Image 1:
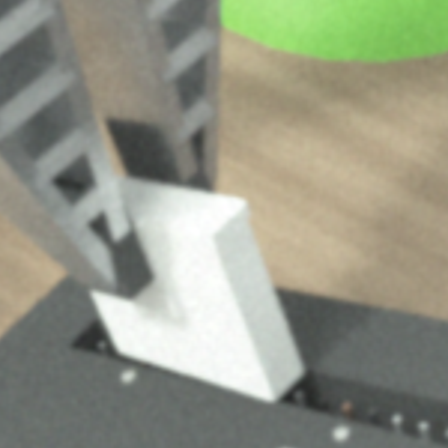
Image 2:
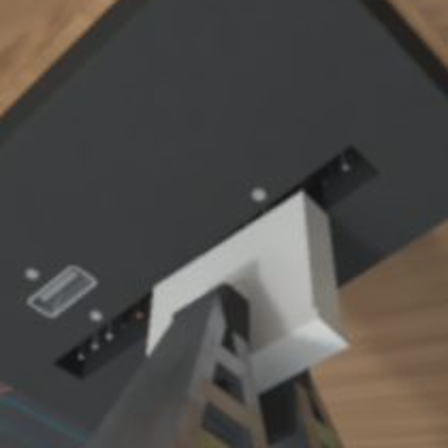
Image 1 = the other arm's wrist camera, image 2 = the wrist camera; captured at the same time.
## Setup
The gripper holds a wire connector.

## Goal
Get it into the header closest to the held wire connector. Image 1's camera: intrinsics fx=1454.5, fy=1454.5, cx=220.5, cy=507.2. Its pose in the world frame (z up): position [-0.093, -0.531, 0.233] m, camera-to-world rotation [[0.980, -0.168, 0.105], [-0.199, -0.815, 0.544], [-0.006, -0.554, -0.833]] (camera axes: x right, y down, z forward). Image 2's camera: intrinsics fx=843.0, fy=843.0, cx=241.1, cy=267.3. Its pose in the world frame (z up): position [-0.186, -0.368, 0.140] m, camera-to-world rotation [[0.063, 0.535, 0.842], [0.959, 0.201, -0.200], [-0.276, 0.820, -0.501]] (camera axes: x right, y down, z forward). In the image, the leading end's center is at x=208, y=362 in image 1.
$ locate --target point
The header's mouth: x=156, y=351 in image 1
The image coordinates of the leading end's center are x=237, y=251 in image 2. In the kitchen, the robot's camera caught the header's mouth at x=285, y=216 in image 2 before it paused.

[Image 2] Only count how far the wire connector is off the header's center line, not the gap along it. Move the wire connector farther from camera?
No
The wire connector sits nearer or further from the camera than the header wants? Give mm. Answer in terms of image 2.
Further, 7 mm.
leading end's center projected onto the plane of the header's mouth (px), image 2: x=237, y=250
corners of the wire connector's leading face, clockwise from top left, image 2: x=154, y=285, x=302, y=189, x=327, y=215, x=180, y=306
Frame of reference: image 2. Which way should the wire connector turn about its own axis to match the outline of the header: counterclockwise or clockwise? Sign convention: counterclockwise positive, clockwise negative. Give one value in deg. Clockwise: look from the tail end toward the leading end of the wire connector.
3
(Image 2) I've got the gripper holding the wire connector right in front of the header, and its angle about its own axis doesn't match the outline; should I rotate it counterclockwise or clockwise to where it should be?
Rotate it 3° counterclockwise.
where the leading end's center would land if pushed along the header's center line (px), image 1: x=208, y=364
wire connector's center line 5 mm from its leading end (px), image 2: x=237, y=272
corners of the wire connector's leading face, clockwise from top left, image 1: x=120, y=353, x=149, y=326, x=304, y=372, x=274, y=402
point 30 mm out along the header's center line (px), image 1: x=82, y=183
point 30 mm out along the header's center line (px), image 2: x=294, y=356
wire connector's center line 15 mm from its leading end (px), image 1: x=173, y=280
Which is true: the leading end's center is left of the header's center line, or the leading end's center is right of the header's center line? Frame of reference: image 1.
right
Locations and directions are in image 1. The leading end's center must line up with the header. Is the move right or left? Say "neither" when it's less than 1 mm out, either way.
left
